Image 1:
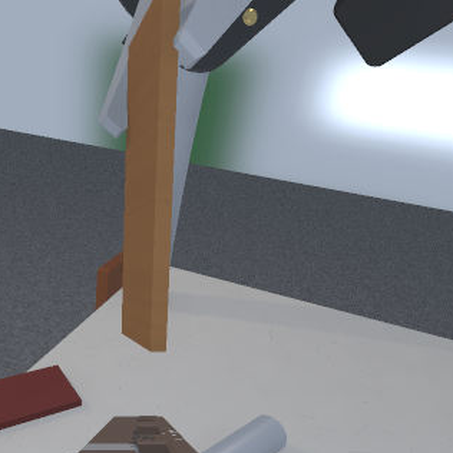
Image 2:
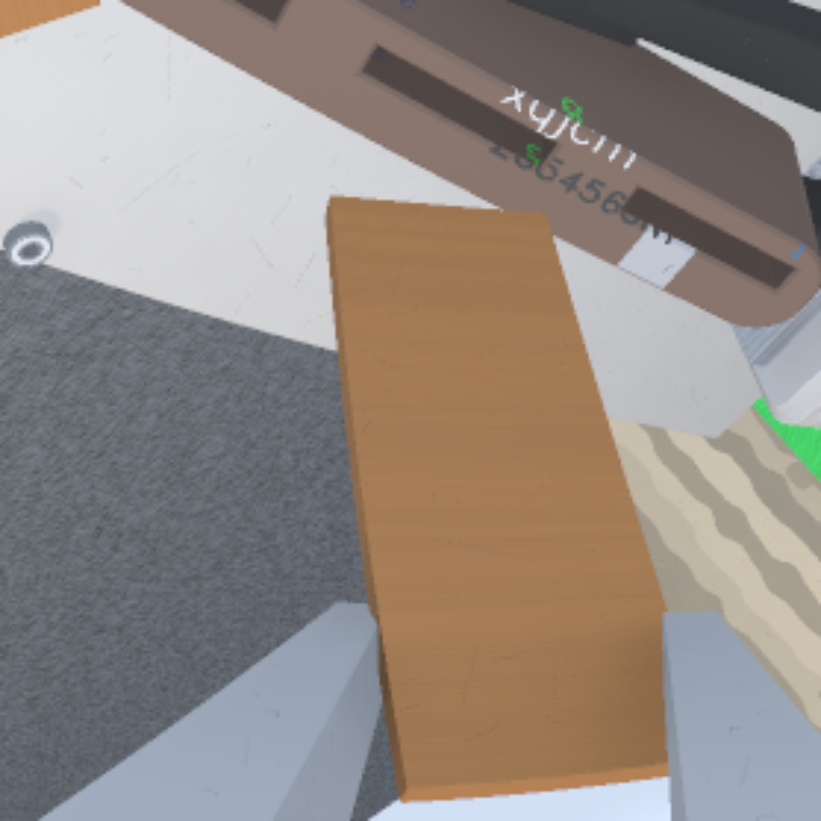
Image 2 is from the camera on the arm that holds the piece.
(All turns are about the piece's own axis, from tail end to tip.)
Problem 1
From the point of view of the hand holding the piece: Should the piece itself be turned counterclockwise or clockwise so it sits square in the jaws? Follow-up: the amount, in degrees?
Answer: counterclockwise, 18.4 degrees

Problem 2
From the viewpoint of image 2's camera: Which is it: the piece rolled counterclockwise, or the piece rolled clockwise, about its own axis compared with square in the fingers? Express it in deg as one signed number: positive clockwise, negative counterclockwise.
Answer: 18.4

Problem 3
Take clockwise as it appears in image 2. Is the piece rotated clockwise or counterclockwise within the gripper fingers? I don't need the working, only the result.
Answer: clockwise
